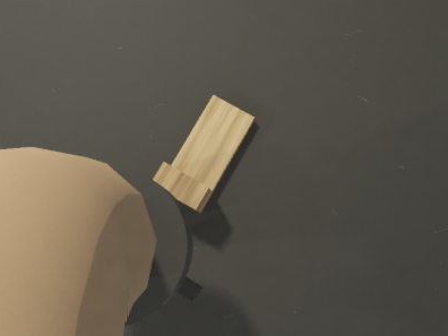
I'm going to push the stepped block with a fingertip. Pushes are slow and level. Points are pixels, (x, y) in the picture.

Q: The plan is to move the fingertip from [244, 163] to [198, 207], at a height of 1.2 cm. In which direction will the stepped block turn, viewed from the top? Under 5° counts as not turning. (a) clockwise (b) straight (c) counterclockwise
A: a
